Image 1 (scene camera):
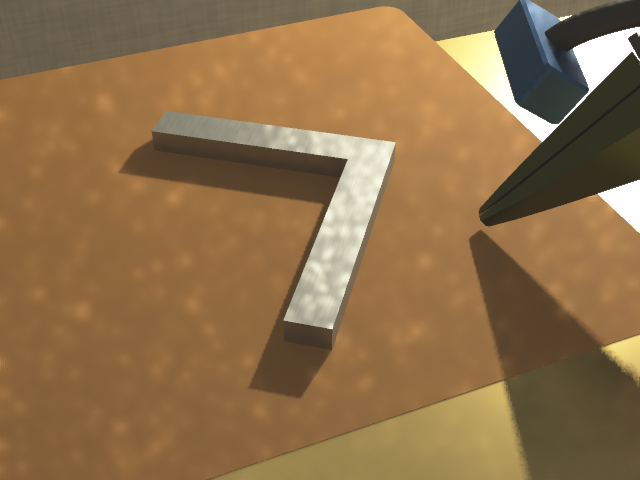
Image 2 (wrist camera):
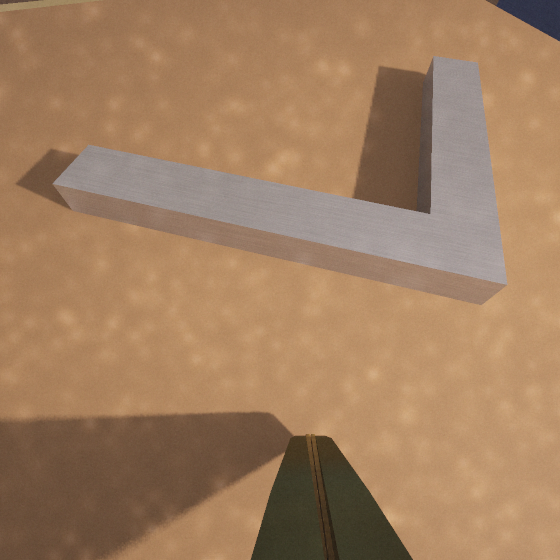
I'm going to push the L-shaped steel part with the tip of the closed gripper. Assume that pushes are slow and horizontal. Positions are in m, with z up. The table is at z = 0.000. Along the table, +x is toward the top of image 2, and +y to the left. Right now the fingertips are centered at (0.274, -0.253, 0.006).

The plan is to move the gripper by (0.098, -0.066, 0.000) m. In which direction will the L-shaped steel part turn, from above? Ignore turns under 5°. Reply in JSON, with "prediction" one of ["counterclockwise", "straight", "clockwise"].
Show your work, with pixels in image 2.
The push goes from (309, 442) to (453, 183).
In image 2, it goes mostly up.
The center of mass is at (358, 178).
The push's line passes right of the center of mass.
Pushing up, right of the center of mass, turns it counterclockwise.
Answer: {"prediction": "counterclockwise"}
